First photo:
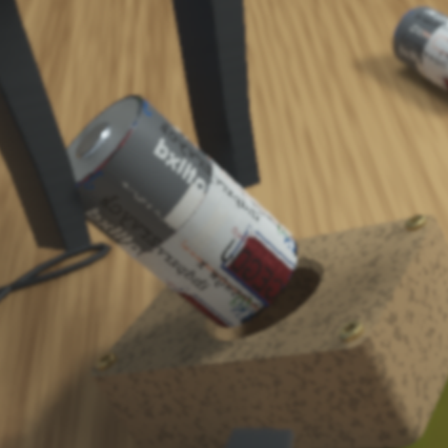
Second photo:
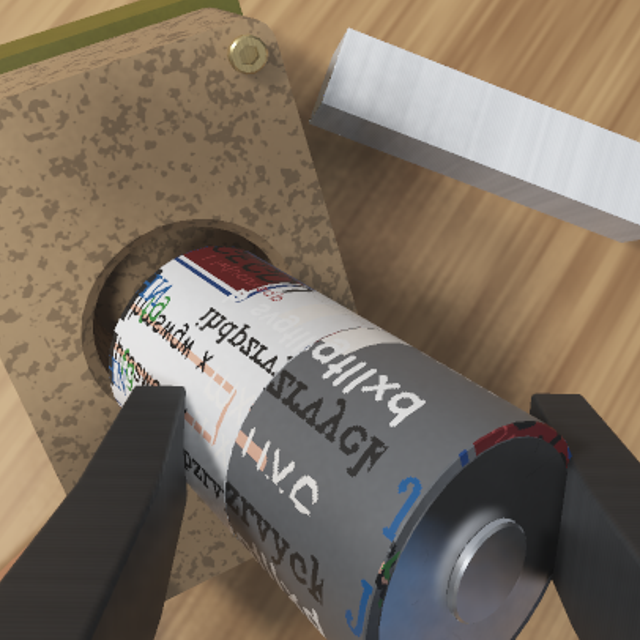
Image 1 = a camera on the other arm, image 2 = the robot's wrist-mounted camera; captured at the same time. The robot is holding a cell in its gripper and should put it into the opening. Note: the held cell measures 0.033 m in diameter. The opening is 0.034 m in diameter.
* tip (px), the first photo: (253, 279)
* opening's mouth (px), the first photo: (263, 297)
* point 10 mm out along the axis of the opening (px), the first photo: (247, 269)
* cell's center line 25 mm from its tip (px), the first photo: (193, 226)
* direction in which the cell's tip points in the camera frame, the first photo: [0.60, 0.63, 0.49]
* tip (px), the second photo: (202, 340)
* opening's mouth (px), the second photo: (194, 323)
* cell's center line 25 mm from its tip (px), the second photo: (288, 410)
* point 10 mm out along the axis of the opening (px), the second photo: (206, 349)
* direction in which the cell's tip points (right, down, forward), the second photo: [-0.60, -0.23, 0.77]
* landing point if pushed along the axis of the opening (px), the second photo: (194, 323)
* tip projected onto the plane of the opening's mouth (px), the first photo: (263, 297)

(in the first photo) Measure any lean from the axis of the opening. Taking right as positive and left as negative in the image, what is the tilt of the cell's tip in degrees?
17°

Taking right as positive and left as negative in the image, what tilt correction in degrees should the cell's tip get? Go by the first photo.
-17°

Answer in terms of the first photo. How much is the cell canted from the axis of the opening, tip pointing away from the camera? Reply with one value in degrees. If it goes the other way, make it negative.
8

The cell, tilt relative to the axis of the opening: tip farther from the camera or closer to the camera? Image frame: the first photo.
farther
